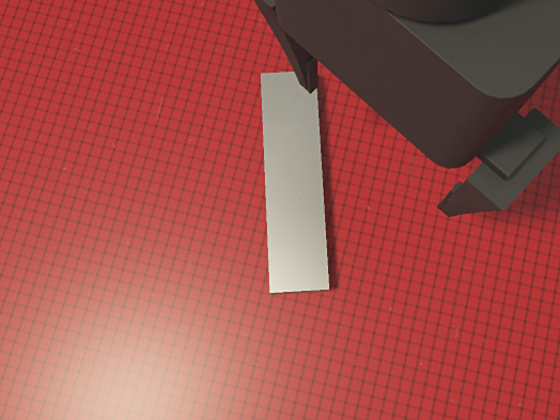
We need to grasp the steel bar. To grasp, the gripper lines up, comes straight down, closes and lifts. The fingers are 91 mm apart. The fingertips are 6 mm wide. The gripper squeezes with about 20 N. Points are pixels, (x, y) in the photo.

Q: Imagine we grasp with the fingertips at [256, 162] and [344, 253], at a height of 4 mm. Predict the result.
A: It swings in the fingers, since they grip too far from its center of mass.
